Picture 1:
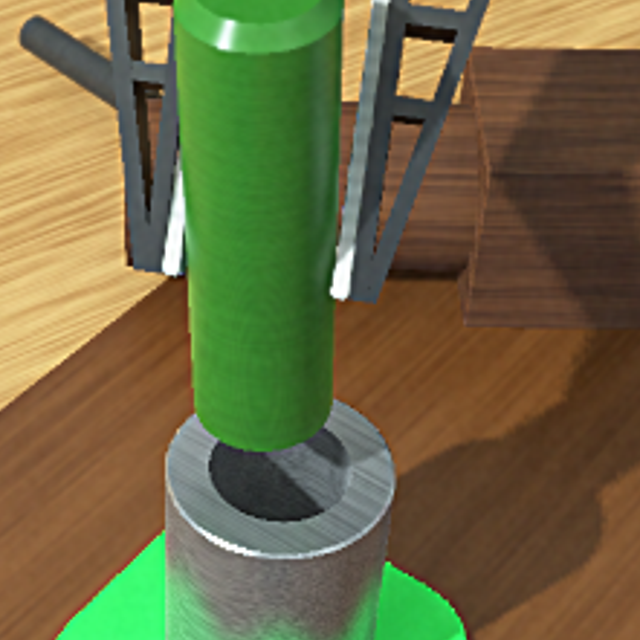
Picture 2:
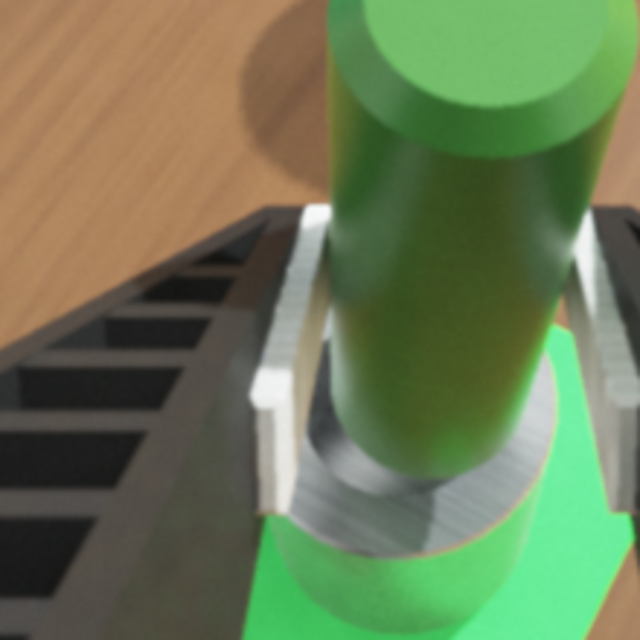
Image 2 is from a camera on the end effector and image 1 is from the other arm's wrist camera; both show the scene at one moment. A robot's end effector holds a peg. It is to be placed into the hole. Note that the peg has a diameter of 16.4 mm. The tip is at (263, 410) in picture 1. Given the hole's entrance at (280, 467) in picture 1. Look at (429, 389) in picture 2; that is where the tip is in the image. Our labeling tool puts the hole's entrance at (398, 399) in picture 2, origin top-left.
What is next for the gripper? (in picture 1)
Swing the peg's rear end 2 deg right, pivoting on its tip. Shift the peg 2 mm right and 2 mm closer to the camera. Then push it straight in.
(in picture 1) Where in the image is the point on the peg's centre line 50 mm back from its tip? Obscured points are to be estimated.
(259, 65)
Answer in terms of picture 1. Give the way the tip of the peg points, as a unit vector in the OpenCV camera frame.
[0.00, 0.65, 0.76]
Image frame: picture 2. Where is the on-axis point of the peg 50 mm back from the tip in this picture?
(473, 91)
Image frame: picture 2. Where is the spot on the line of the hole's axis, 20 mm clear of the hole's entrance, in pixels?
(396, 318)
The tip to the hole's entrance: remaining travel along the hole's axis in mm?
8 mm
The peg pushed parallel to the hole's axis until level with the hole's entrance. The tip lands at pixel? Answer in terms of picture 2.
(428, 417)
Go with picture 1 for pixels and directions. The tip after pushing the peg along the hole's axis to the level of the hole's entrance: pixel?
(261, 454)
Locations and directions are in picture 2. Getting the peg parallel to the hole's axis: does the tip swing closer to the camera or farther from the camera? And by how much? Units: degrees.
farther, 1 deg
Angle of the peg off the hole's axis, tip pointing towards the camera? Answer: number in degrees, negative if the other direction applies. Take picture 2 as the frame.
1
